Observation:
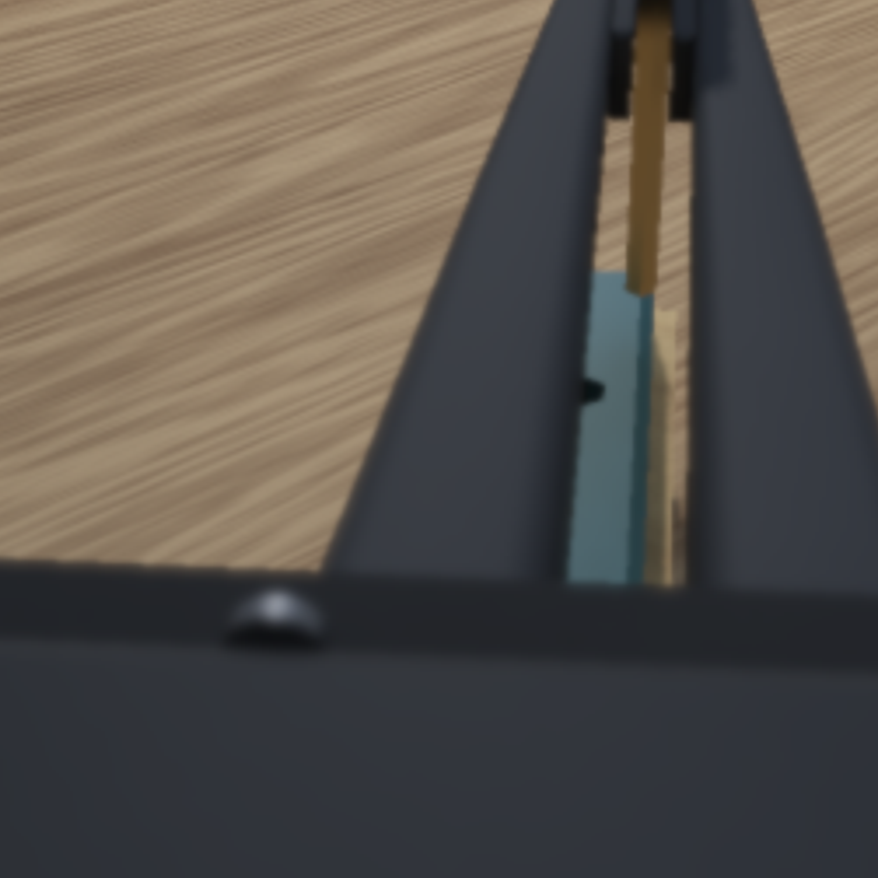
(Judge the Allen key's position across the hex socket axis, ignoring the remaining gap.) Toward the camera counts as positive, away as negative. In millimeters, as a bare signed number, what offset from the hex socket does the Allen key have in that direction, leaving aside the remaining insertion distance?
-6.1
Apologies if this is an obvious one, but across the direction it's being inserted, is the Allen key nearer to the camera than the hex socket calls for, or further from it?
further
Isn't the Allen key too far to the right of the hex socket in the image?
Yes
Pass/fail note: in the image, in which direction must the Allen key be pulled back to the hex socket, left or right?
Left
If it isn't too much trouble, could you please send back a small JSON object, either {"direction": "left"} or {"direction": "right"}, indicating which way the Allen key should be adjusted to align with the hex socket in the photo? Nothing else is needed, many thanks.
{"direction": "left"}
